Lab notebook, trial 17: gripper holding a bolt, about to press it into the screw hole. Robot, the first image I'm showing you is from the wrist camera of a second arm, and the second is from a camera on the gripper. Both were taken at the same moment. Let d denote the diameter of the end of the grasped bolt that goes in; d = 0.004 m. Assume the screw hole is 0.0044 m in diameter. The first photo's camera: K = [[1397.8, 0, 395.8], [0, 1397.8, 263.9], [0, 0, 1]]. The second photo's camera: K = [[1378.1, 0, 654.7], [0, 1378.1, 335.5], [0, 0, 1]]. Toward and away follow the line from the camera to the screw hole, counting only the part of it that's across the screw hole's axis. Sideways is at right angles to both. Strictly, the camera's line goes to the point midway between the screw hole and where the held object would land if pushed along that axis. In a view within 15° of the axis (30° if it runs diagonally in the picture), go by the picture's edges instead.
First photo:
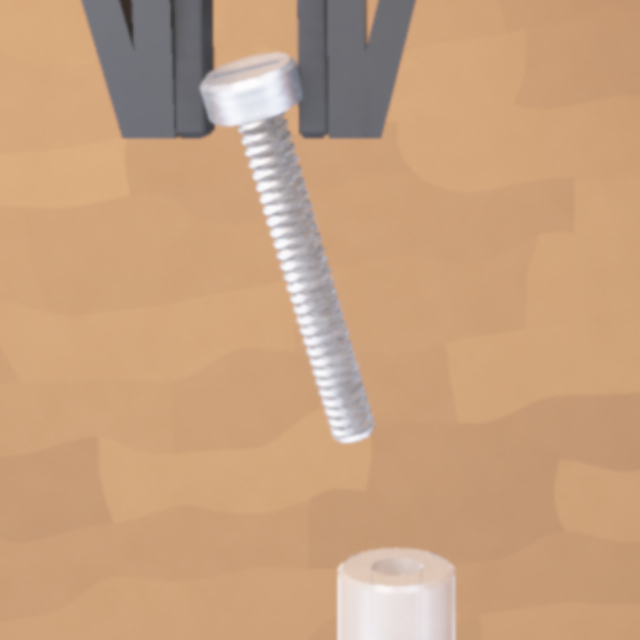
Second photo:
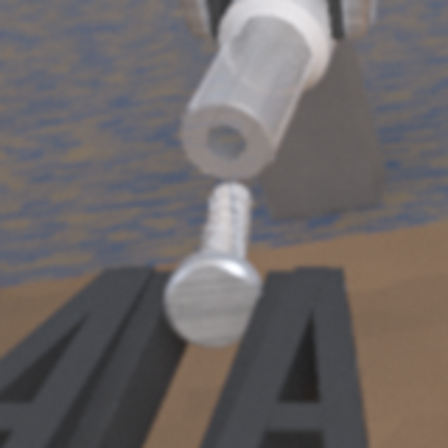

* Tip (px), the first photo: (354, 431)
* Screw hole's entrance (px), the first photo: (396, 566)
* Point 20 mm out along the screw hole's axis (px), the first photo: (396, 340)
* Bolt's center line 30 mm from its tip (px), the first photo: (257, 105)
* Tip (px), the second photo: (231, 201)
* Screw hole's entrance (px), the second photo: (226, 142)
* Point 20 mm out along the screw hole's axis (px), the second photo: (175, 245)
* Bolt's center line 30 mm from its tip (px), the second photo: (215, 295)
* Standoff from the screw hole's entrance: 12 mm
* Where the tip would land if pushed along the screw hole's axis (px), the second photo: (258, 142)
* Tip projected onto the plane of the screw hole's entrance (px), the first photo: (354, 567)
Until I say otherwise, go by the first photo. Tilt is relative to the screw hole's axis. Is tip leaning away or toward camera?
away
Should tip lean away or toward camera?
toward
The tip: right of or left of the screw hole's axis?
Left
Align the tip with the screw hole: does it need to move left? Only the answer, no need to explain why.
No
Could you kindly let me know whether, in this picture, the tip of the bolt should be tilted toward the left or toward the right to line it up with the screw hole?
The tip should be tilted toward the left.
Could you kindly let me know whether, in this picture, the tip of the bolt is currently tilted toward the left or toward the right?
The tip is tilted toward the right.
